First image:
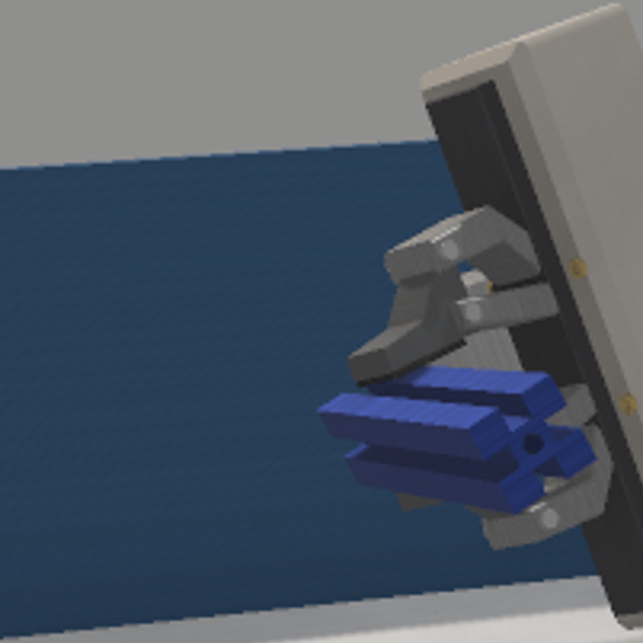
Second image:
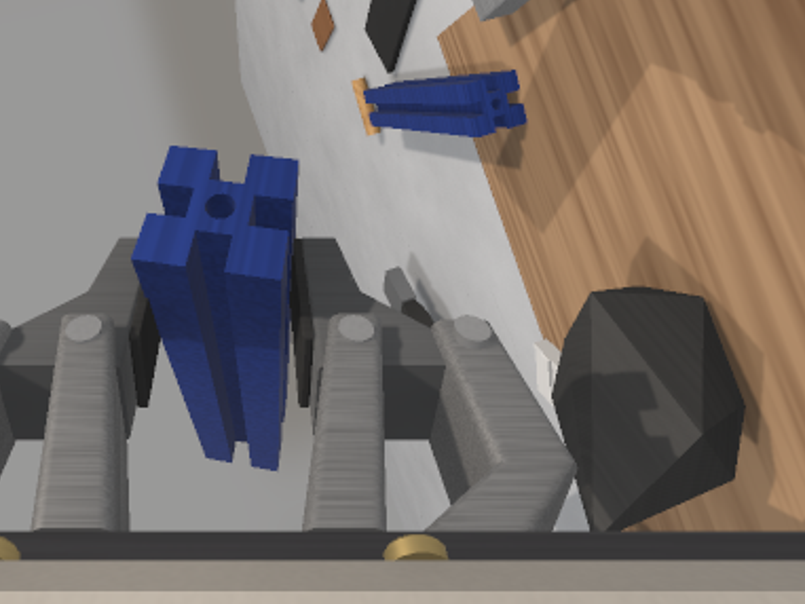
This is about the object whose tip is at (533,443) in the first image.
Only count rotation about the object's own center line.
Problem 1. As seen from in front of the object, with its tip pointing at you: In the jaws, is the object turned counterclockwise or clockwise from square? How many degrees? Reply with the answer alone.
9.8° counterclockwise
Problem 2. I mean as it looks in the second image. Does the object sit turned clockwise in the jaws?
yes
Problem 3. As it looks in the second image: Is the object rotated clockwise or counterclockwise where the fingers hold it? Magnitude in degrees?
9.8° clockwise
